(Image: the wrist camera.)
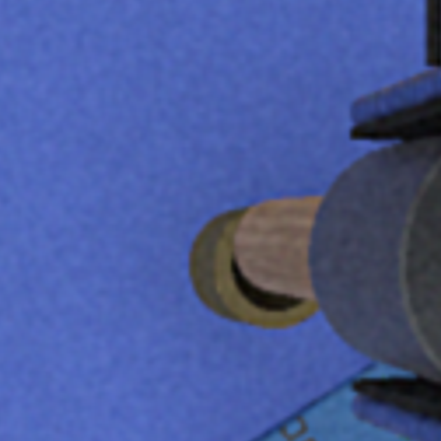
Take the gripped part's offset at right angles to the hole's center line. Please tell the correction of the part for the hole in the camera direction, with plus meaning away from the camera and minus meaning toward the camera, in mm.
+3 mm

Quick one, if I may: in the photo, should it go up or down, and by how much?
Down, 4 mm

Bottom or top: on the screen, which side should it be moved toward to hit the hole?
bottom

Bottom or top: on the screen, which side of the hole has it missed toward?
top

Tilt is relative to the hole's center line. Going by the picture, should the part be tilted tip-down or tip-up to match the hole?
tip-down

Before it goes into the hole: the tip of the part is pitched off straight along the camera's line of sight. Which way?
Toward the lens

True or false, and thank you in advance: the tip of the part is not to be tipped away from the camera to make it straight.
False
